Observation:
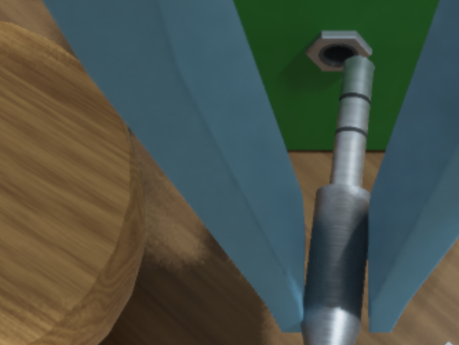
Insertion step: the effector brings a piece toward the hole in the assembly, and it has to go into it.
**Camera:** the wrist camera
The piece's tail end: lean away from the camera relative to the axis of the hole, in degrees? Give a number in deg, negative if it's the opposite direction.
1.9
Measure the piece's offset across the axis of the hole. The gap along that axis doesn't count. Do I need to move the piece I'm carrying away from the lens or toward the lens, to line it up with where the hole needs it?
I need to move it away from the lens.
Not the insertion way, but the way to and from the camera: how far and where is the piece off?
2.5 mm too close to the camera
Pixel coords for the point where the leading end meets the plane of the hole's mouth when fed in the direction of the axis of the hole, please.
[358, 47]
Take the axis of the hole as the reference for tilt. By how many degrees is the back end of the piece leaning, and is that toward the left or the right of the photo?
5.9°, toward the left.
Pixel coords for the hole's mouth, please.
[338, 55]
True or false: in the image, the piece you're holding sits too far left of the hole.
False
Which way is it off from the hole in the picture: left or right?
Right
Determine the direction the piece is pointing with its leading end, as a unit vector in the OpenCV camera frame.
[0.10, -0.95, 0.28]
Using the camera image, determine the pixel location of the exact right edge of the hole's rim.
[354, 55]
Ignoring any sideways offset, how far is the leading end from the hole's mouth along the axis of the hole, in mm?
3.4 mm
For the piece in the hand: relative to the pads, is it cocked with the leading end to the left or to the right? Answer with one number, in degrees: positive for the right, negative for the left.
5.9
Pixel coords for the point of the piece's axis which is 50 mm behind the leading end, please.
[333, 293]
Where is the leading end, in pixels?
[359, 61]
